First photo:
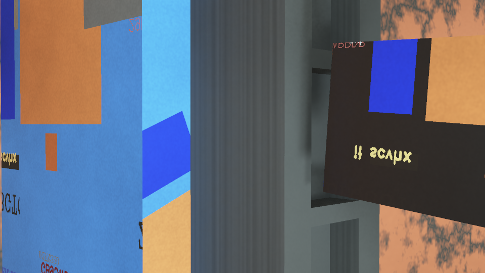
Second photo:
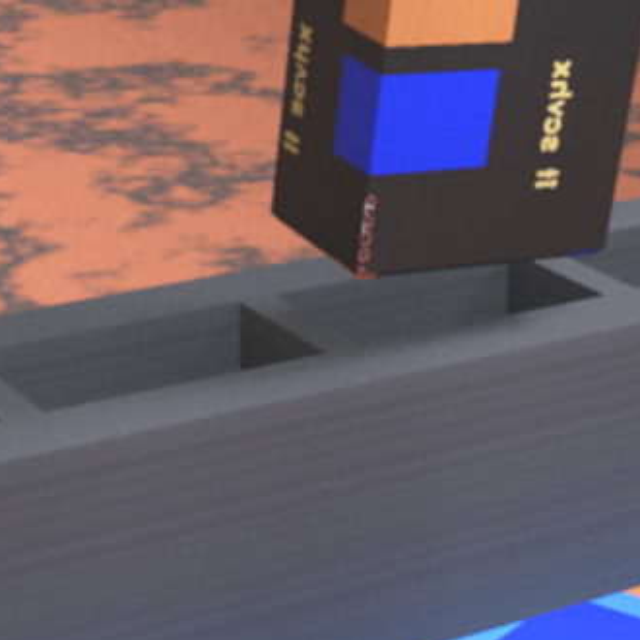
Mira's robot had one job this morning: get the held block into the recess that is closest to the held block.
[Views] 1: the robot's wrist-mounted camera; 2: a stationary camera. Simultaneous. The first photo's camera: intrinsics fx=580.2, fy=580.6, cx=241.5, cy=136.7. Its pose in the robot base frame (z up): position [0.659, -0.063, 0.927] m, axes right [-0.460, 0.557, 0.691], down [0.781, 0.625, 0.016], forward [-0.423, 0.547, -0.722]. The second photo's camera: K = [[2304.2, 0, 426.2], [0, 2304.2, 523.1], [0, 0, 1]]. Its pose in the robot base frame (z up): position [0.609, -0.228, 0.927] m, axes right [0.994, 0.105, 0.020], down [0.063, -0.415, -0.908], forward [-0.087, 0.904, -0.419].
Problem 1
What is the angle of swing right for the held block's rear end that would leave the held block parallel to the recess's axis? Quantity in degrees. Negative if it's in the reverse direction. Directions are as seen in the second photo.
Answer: -6.4

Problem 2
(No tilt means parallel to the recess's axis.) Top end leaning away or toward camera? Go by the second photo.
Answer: toward

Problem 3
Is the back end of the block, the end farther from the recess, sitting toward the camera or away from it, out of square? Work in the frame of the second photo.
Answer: Toward the camera

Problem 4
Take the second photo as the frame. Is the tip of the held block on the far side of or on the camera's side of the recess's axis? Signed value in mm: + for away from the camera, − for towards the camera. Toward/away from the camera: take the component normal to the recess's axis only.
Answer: -7

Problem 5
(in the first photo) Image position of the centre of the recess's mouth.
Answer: [336, 137]

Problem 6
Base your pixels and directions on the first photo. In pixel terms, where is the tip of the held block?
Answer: [353, 118]

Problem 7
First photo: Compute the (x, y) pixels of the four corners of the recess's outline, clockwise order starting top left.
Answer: [311, 67], [359, 72], [359, 200], [311, 208]

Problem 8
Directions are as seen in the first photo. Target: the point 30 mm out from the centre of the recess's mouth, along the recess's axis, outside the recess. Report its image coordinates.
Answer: [447, 139]

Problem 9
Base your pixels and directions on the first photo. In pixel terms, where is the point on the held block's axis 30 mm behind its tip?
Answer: [471, 128]

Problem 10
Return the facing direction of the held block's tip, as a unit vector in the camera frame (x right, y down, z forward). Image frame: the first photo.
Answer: [-0.62, -0.09, 0.78]

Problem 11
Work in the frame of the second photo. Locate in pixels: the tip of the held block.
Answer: [437, 237]

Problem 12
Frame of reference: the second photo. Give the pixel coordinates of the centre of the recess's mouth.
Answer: [440, 295]

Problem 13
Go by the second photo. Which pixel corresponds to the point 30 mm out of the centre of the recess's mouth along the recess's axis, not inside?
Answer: [446, 44]

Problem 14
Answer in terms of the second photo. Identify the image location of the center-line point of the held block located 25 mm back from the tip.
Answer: [468, 23]

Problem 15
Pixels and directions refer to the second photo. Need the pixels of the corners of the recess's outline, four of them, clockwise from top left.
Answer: [273, 294], [509, 250], [605, 295], [363, 345]

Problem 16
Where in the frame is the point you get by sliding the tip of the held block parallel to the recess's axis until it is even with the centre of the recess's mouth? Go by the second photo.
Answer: [435, 316]

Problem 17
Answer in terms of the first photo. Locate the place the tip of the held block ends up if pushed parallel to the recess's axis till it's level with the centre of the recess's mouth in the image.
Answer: [322, 119]

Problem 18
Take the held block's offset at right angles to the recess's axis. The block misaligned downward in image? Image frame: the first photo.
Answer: No
